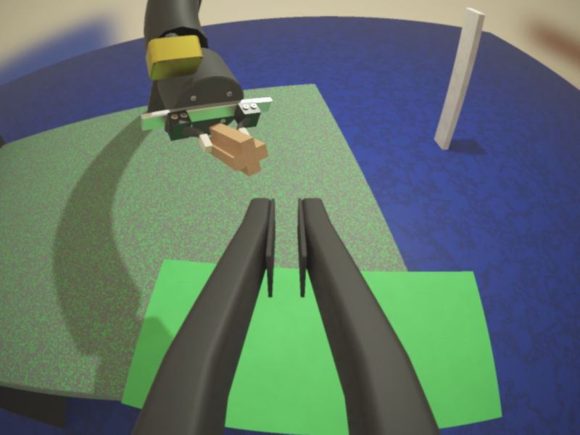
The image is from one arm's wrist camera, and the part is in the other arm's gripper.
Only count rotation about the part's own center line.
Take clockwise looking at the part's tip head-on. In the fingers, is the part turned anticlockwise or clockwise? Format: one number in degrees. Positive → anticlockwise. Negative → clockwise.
13
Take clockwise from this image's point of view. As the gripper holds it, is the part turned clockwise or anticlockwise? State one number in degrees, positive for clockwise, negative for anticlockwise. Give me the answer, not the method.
-13
